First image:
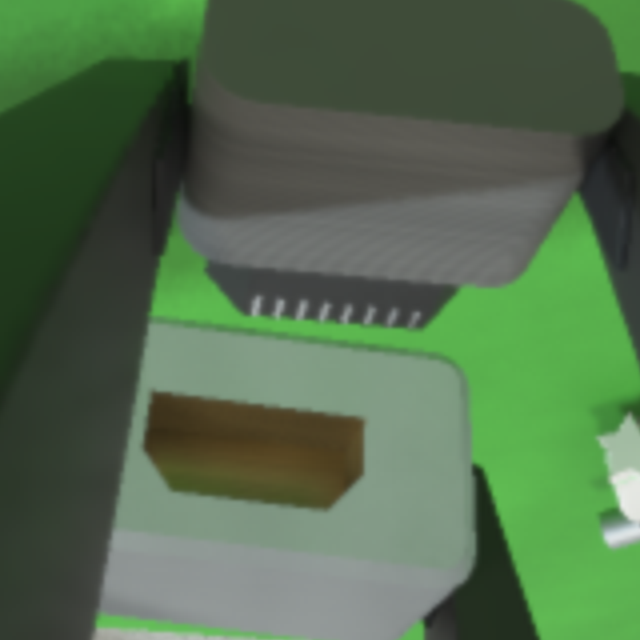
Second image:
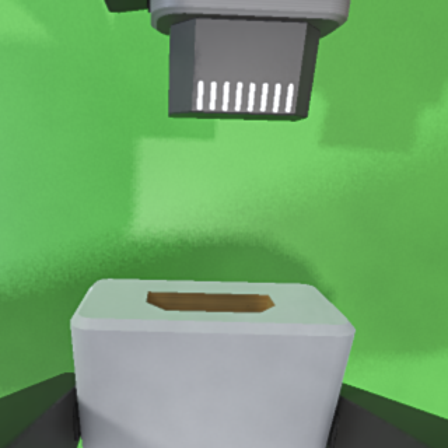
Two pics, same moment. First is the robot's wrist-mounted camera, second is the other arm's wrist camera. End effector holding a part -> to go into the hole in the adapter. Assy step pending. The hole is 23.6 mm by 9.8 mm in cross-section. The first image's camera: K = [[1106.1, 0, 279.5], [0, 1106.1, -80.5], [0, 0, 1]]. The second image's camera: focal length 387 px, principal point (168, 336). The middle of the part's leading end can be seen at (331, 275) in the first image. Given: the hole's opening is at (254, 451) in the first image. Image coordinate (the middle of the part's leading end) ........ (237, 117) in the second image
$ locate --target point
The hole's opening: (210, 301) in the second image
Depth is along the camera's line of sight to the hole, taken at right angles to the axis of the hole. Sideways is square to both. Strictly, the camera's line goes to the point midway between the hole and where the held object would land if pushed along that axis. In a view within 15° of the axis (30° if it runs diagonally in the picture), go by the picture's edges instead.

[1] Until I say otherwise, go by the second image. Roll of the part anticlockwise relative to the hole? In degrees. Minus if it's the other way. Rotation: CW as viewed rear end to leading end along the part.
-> +2.7
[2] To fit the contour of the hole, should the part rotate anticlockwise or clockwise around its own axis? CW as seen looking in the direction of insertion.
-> clockwise
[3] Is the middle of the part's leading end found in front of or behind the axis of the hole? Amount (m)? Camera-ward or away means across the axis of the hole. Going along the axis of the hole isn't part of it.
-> 0.007 m behind
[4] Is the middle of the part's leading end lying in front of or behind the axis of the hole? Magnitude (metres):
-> 0.007 m behind
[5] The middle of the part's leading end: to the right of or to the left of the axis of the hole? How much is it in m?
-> 0.002 m right
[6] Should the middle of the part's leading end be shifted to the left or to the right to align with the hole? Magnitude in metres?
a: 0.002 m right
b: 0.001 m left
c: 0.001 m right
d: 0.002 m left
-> d
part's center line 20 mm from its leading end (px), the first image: (374, 156)
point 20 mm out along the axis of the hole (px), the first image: (278, 384)
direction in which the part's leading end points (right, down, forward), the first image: [-0.13, 0.69, 0.71]
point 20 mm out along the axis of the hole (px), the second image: (219, 185)
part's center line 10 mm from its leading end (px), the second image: (244, 43)
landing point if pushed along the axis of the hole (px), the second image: (222, 290)
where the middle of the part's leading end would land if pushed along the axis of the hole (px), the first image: (286, 393)
